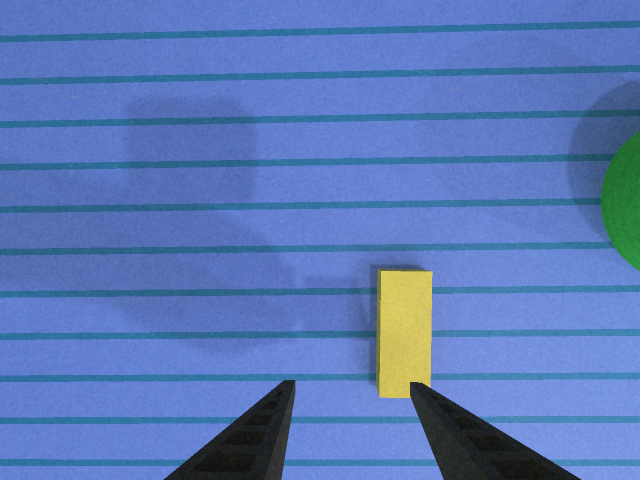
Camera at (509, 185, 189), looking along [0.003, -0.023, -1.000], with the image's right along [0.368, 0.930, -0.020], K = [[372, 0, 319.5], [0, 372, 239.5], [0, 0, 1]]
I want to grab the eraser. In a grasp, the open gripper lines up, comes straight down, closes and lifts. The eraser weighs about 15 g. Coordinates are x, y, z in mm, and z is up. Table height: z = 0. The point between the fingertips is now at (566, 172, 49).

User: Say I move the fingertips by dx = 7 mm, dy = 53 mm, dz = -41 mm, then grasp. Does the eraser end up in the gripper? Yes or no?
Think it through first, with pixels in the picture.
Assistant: Open fingertips: (410, 326) and (499, 327)
Their height above the table: 9 mm
Way in: a finger hits the eraser at (412, 322).
Answer: No

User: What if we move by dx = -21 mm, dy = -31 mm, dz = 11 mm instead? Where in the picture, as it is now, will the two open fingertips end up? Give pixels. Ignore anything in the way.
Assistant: (187, 376) and (310, 378)

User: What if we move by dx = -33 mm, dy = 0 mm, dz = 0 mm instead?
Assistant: (263, 306) and (378, 308)

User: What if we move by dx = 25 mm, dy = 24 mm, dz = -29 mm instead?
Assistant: (371, 393) and (466, 395)

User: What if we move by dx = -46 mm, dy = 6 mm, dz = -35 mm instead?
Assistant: (278, 261) and (370, 262)

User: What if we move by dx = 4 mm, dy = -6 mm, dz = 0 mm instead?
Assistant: (284, 403) and (398, 405)

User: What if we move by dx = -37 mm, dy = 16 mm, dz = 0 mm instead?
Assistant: (297, 279) and (412, 280)
